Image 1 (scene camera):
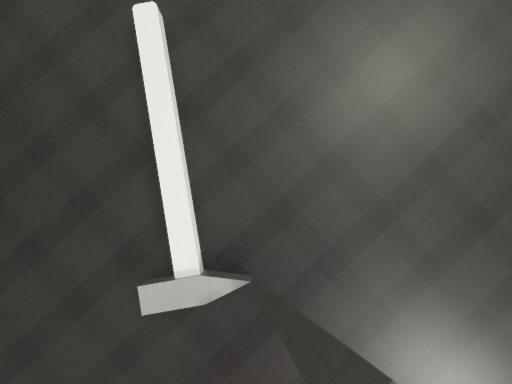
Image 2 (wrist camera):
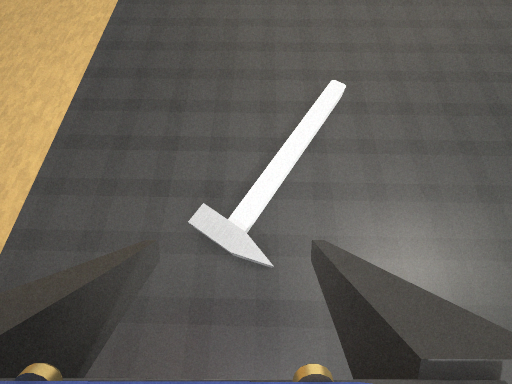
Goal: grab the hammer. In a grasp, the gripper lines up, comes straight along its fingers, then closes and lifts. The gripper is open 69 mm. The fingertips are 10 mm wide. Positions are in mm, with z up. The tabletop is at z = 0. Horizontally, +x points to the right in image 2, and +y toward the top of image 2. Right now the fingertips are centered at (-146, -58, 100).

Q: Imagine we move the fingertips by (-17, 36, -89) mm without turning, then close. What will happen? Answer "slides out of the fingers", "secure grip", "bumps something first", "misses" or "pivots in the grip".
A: secure grip

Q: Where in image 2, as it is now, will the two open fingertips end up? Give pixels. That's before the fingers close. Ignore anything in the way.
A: (188, 222) and (265, 222)

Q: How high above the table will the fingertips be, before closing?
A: 10 mm
